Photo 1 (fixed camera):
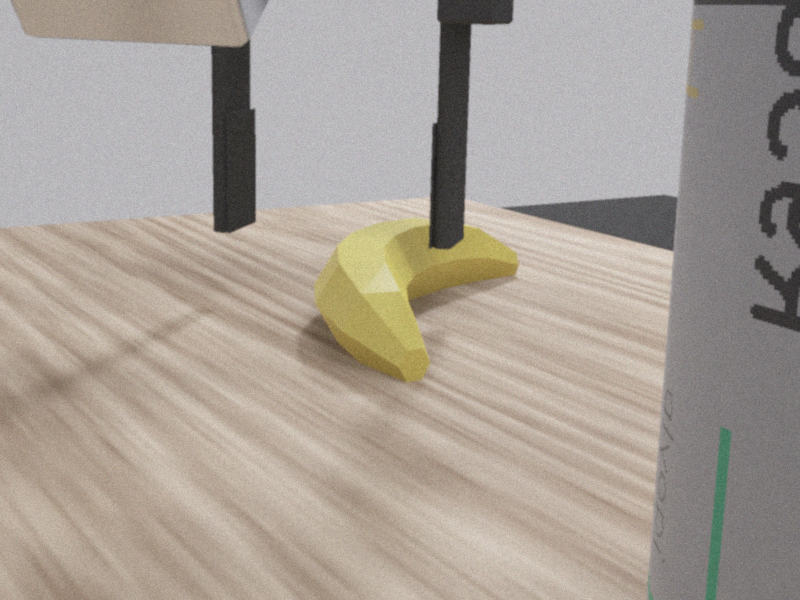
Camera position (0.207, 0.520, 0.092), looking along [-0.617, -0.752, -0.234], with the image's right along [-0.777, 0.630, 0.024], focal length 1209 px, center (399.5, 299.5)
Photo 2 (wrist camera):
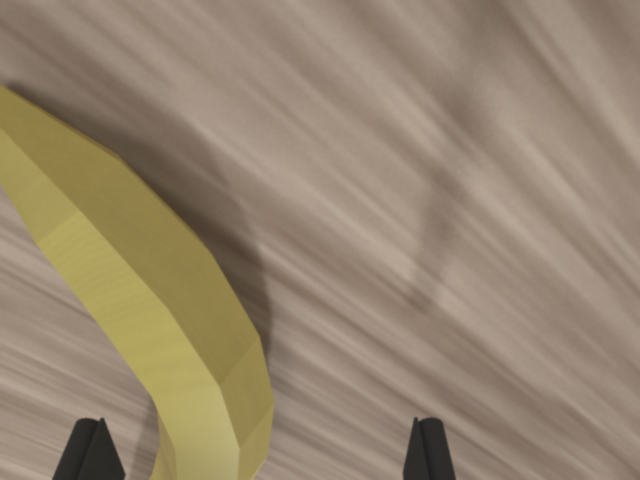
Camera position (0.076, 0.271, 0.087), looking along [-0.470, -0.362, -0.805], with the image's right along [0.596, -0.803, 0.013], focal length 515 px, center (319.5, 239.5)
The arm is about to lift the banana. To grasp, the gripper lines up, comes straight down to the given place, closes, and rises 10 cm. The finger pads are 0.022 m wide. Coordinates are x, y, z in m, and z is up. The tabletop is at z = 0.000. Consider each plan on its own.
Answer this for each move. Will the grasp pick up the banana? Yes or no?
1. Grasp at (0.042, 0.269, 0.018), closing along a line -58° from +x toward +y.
No
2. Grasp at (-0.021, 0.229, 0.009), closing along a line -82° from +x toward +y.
Yes
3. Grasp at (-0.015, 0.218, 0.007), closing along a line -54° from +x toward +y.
Yes
